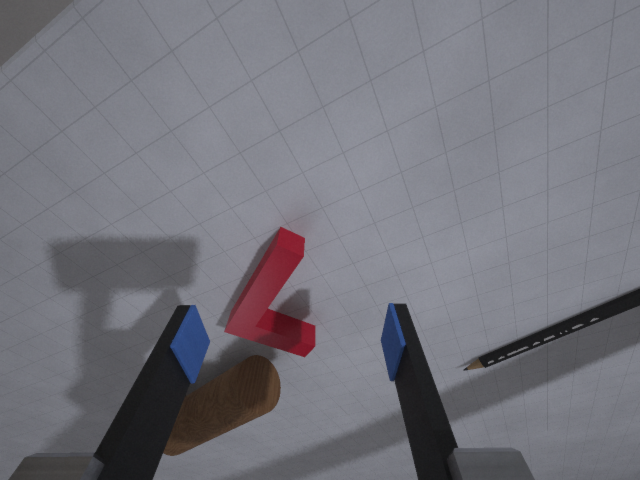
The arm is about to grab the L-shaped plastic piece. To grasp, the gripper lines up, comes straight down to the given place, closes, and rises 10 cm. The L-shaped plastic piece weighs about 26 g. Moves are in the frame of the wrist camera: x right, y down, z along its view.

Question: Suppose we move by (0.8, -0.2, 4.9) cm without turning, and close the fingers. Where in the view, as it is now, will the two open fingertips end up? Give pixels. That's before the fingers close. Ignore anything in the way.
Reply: (254, 294) and (377, 293)

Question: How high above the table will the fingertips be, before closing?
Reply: 0.9 cm

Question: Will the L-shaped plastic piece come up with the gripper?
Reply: No

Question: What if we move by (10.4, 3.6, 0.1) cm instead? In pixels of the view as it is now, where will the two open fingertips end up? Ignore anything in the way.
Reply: (461, 411) and (639, 409)

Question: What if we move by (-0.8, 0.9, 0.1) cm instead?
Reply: (186, 345) and (364, 344)

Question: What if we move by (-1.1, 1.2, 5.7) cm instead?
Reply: (226, 314) and (344, 313)

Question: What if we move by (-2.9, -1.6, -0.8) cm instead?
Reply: (116, 286) and (311, 285)
